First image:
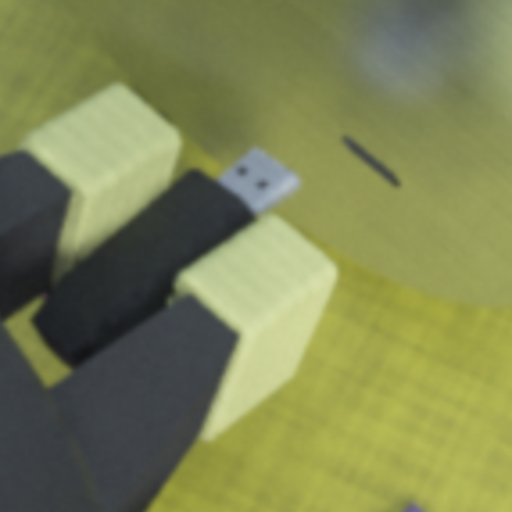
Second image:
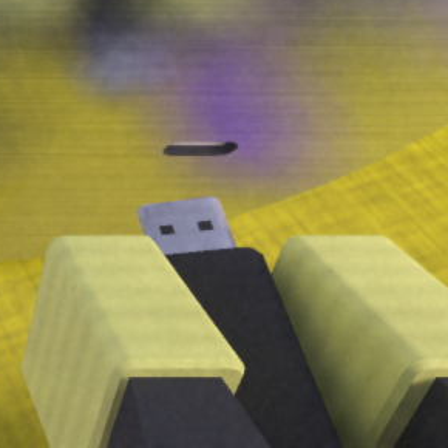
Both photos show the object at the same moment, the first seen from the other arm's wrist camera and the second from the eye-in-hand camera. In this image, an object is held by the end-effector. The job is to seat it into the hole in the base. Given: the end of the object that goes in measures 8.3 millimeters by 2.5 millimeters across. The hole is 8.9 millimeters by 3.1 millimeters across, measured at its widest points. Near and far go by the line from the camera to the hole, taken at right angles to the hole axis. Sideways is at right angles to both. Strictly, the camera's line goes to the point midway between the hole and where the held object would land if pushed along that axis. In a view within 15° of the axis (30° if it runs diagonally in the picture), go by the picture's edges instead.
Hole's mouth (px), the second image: (200, 149)
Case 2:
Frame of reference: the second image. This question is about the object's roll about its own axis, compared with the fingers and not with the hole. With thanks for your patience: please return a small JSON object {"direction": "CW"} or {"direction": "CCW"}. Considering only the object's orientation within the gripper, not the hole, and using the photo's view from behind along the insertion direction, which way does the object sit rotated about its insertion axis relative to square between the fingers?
{"direction": "CCW"}
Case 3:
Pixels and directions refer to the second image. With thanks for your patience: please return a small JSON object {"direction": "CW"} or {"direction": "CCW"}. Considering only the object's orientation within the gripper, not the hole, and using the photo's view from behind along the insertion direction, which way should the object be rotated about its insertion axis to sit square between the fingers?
{"direction": "CW"}
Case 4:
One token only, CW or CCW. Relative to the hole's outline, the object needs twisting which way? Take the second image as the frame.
CW
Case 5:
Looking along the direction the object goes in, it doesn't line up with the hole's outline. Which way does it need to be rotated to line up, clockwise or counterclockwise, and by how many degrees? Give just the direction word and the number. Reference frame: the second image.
clockwise 25
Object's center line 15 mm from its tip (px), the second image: (224, 345)
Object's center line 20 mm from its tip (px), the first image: (144, 280)
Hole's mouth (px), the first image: (371, 161)
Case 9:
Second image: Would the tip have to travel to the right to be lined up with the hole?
Yes
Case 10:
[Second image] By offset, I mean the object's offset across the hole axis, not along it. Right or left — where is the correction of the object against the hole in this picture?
Right
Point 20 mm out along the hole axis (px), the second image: (280, 317)
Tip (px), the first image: (277, 166)
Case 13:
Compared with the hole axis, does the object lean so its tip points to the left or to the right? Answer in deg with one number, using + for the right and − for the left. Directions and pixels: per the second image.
4
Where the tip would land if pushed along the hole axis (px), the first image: (327, 118)
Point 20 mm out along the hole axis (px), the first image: (249, 281)
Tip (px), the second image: (176, 204)
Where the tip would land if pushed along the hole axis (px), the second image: (150, 142)
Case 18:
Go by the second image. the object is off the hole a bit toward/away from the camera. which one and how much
toward, 5.0 mm
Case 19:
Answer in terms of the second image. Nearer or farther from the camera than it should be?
nearer
